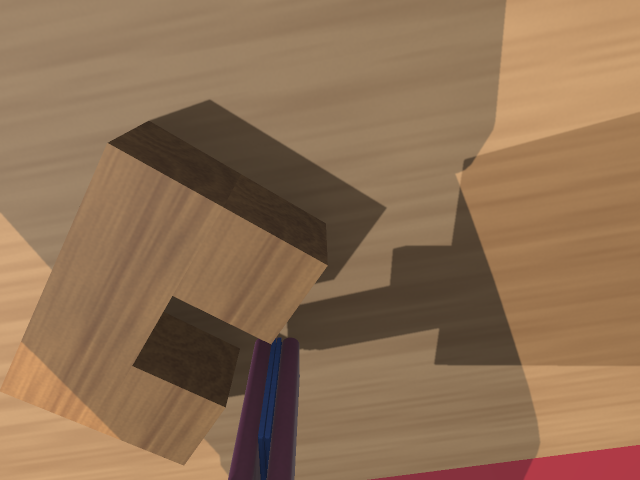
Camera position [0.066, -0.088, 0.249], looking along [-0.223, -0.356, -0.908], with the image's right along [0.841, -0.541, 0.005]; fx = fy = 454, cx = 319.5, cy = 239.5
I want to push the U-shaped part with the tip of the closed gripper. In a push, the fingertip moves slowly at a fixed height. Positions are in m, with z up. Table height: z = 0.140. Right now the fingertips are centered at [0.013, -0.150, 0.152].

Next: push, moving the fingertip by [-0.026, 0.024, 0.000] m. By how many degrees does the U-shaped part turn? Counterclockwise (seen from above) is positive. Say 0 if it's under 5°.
-21

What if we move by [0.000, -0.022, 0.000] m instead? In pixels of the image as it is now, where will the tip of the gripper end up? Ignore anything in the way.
[321, 410]

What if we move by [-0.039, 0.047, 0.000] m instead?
[41, 303]
